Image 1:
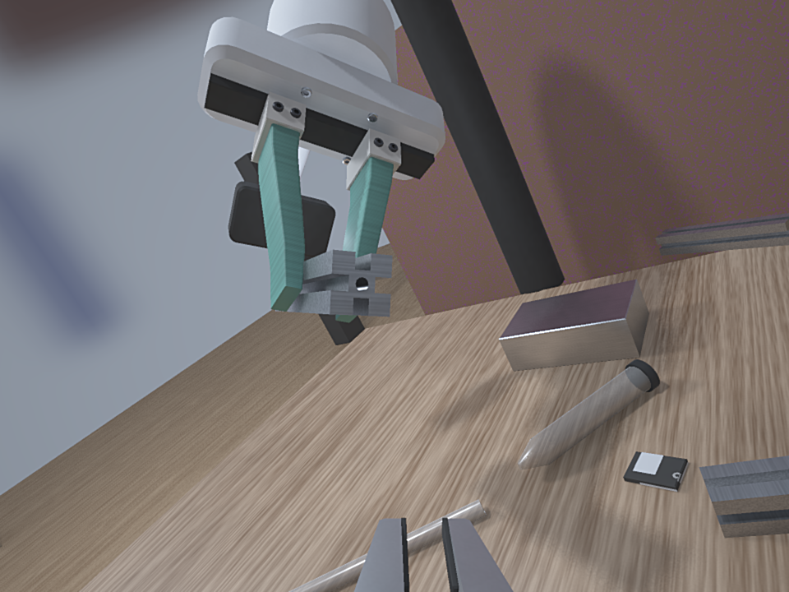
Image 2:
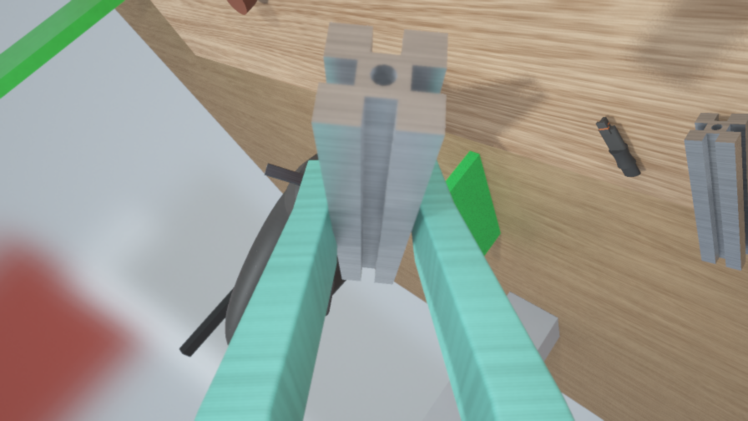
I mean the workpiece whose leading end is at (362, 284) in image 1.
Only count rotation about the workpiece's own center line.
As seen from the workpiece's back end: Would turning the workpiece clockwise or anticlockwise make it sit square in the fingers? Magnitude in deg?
Anticlockwise, 7.3°
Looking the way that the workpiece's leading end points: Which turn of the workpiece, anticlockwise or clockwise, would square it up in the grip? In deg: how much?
Anticlockwise, 7.3°
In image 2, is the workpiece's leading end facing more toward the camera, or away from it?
Away
